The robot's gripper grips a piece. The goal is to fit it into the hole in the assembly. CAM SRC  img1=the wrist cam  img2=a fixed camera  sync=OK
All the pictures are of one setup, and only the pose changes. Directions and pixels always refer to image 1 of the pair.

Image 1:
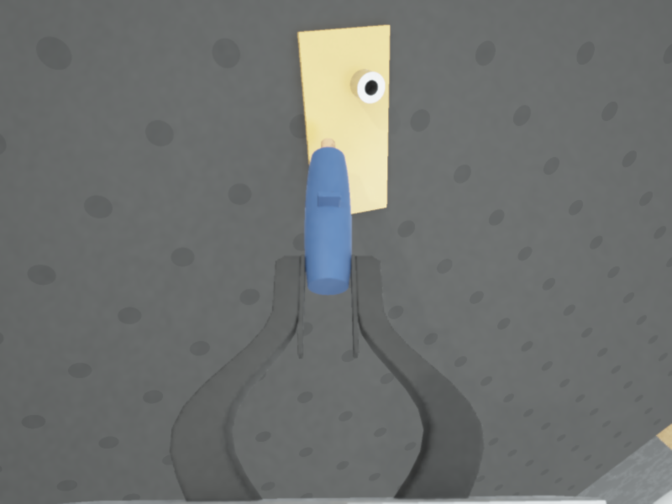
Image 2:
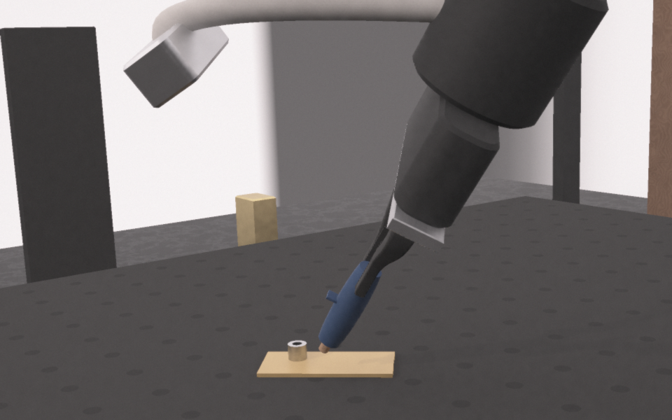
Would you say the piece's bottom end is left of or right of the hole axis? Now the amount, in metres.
left, 0.017 m
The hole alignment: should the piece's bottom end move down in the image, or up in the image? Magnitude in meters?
up, 0.018 m
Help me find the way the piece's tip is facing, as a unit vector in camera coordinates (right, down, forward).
[-0.01, -0.87, 0.49]

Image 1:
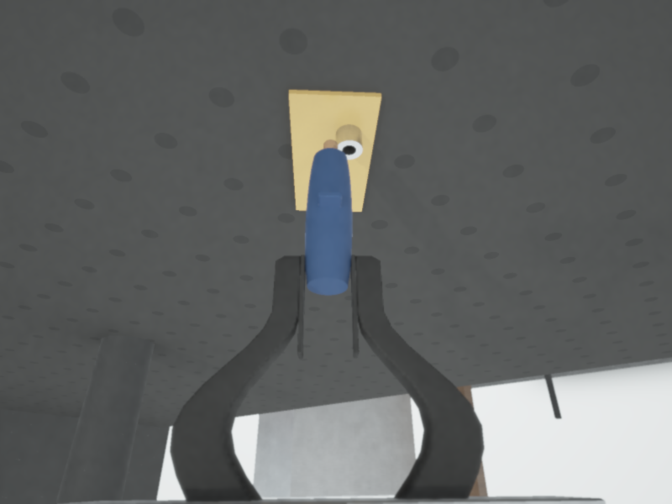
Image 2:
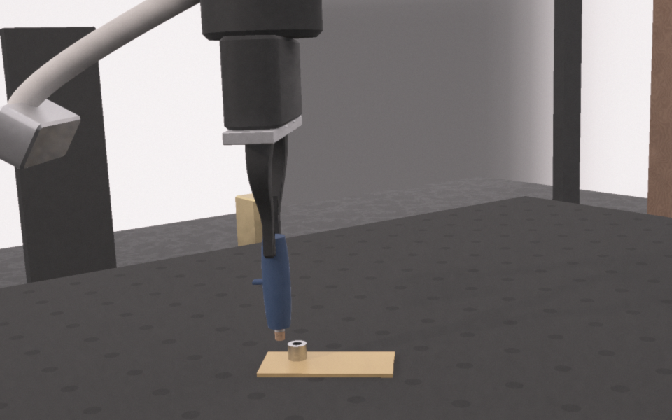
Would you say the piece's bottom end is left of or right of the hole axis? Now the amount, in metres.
left, 0.007 m
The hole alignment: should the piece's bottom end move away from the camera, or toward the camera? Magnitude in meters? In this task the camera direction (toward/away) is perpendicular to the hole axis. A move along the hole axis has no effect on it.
away, 0.008 m
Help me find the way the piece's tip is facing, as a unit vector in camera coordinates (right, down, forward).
[0.01, -0.87, 0.50]

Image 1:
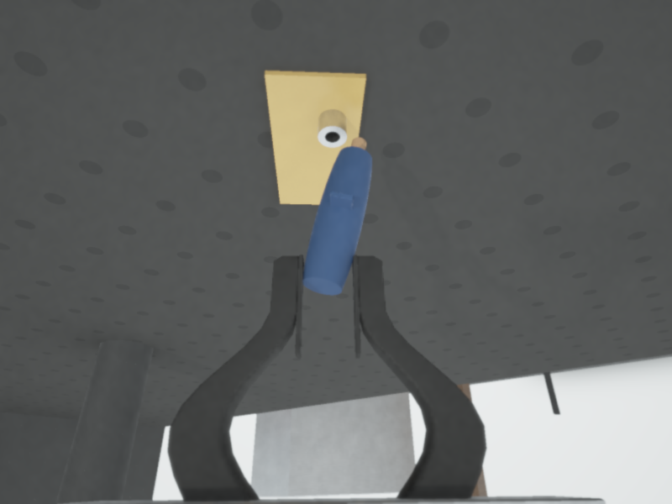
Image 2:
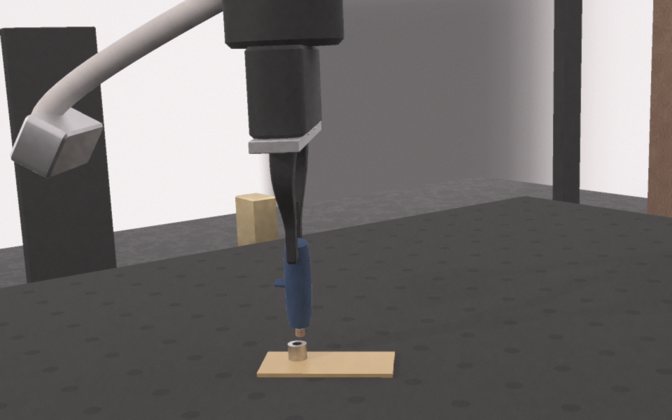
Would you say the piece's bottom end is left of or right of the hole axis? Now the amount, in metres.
right, 0.010 m
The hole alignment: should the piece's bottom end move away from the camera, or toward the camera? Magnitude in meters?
toward, 0.001 m
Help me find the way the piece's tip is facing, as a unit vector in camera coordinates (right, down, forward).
[0.22, -0.87, 0.45]

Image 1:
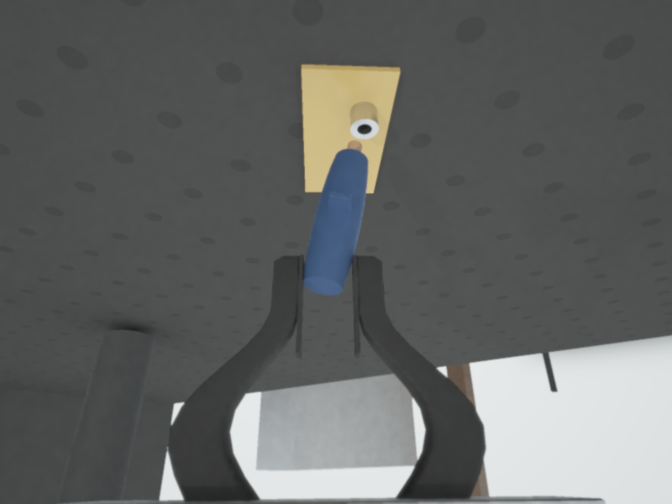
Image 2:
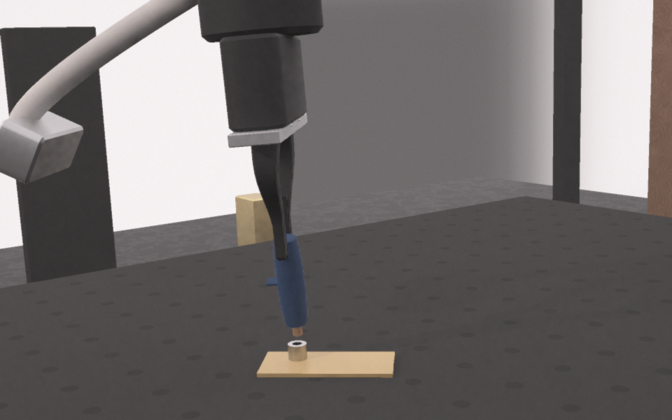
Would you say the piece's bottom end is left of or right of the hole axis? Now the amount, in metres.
left, 0.004 m
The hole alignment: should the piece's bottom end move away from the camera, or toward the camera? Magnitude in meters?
toward, 0.001 m
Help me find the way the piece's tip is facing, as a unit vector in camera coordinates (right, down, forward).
[0.19, -0.85, 0.48]

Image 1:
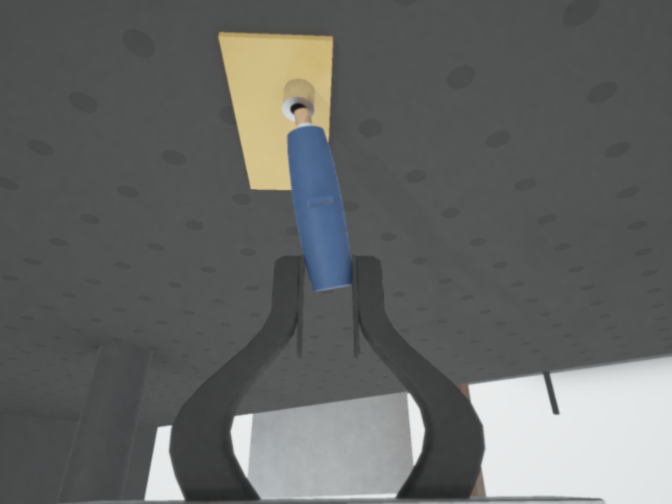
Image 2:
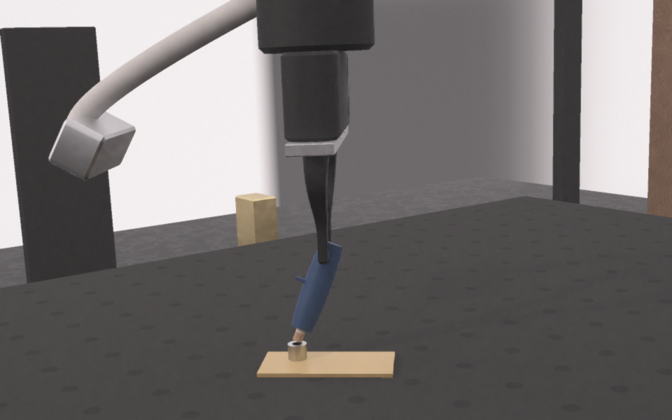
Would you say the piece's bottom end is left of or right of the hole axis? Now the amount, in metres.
right, 0.001 m
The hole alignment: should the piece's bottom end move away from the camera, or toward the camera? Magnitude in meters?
0.000 m
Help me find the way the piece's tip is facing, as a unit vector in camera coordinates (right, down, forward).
[-0.18, -0.98, 0.12]

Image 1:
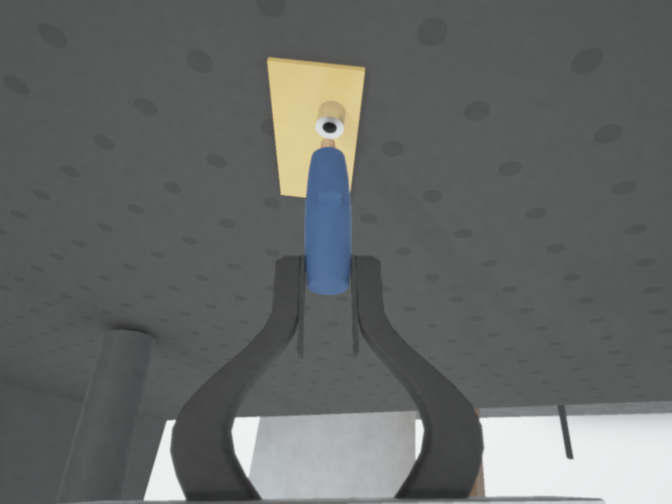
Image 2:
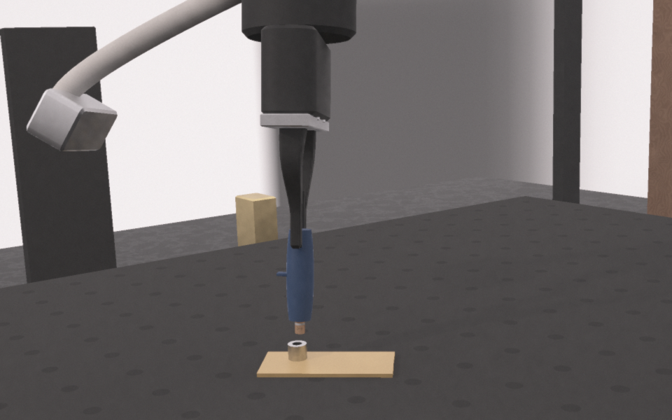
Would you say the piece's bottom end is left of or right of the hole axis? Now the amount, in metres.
0.000 m
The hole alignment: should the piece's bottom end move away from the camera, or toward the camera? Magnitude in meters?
toward, 0.002 m
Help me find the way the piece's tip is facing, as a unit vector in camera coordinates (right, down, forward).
[-0.01, -0.87, 0.49]
